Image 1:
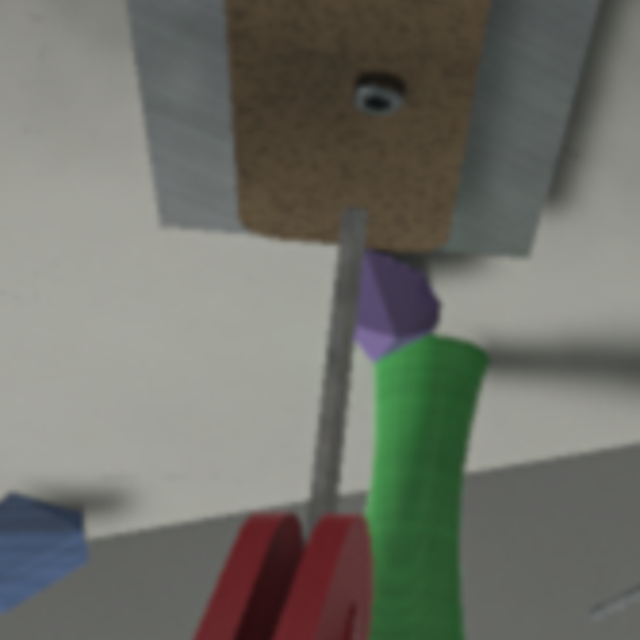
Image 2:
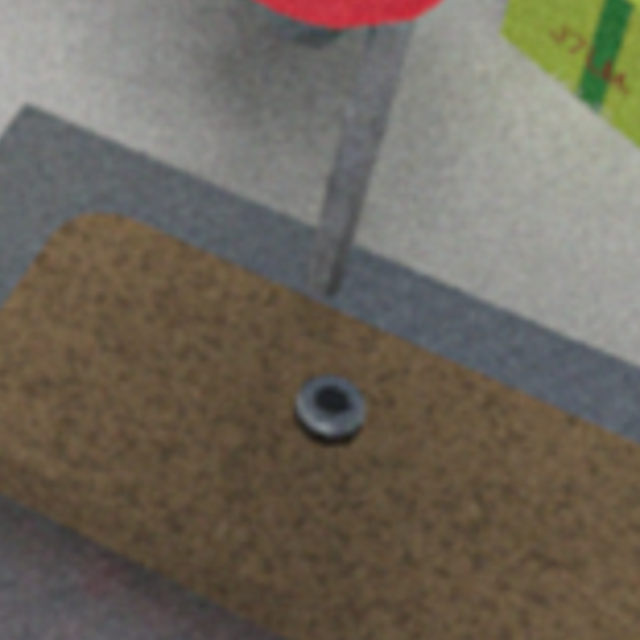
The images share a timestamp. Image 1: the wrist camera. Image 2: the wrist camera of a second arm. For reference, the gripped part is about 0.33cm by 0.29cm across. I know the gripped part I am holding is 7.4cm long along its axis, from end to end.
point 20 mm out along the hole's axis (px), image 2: (359, 270)
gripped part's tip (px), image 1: (355, 212)
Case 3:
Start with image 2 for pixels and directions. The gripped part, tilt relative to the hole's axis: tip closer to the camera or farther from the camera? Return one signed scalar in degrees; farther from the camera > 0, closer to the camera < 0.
-2
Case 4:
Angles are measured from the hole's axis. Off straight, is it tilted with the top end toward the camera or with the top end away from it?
Top away
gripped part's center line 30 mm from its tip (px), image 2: (385, 49)
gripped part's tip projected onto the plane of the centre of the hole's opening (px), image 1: (374, 90)
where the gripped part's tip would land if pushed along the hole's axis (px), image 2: (300, 391)
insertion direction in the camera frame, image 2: [0.03, 0.71, 0.71]
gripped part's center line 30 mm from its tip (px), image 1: (326, 477)
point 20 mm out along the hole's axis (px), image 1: (354, 250)
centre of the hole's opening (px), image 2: (331, 400)
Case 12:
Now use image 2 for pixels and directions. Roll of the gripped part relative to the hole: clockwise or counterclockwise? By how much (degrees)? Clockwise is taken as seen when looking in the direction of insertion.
Unclear from this view: probably between 25° clockwise and 7° counterclockwise. A closer look or another angle would help.
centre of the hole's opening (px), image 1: (377, 103)
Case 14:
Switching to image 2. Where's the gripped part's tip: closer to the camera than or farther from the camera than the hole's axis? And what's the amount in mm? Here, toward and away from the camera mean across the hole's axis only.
0 mm
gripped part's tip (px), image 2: (321, 285)
